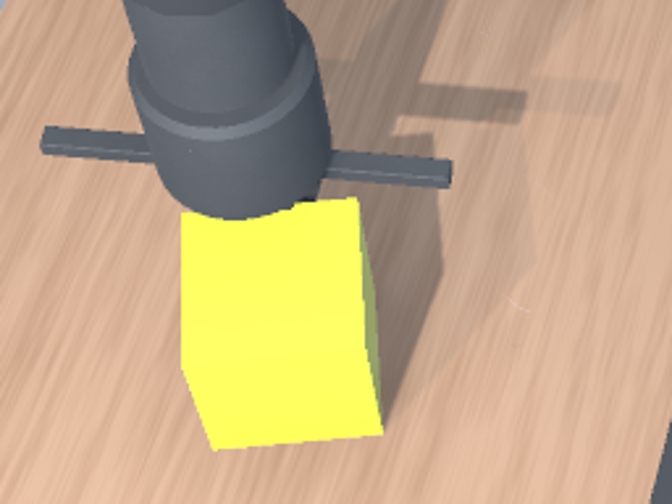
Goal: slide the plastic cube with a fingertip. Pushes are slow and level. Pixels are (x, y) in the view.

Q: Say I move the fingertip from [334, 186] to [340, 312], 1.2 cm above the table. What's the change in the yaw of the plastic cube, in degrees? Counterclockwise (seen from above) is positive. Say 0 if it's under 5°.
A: -12

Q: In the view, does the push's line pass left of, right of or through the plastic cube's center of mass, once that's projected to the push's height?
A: Right of it
